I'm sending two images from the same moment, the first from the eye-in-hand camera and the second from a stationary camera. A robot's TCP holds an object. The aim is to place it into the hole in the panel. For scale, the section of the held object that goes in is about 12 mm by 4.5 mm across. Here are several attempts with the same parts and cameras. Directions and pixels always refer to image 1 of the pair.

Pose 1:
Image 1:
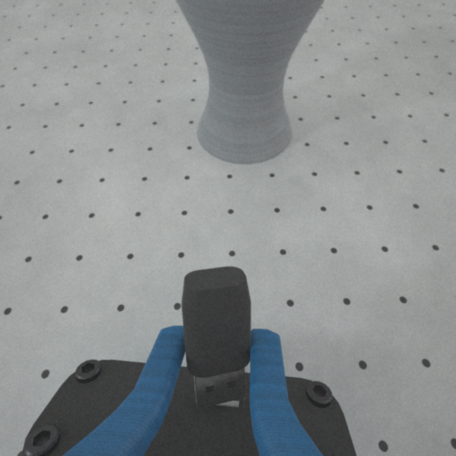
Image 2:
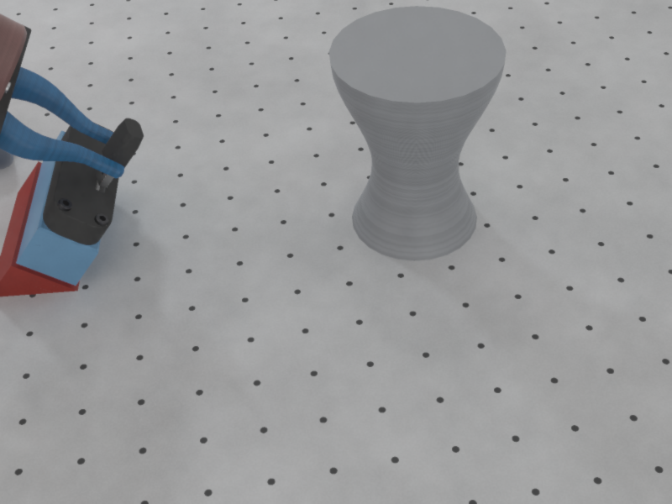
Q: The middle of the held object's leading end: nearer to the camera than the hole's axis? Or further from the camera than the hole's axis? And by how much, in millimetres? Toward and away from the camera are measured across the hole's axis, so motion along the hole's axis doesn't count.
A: Nearer, 2 mm
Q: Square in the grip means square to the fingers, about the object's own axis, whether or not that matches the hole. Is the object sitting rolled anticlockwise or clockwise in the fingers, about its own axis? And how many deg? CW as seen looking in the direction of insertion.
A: Anticlockwise, 18°
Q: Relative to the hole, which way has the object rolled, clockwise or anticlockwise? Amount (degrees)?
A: Anticlockwise, 18°
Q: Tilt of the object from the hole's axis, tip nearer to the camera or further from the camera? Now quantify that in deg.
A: Nearer, 2°

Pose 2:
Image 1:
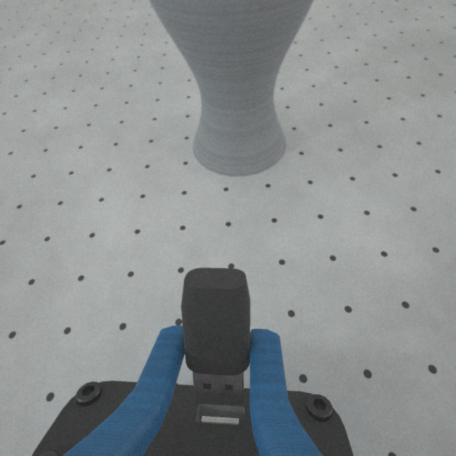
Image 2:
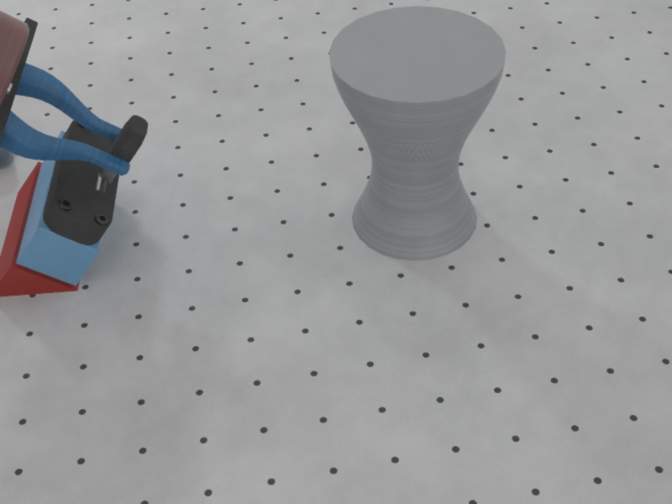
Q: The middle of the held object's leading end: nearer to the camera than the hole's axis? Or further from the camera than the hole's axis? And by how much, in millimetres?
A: 0 mm
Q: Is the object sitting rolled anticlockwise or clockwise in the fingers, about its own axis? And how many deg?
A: 0°
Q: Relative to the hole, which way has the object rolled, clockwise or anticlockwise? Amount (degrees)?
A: 0°
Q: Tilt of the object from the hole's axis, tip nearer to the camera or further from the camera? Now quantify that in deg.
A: 0°
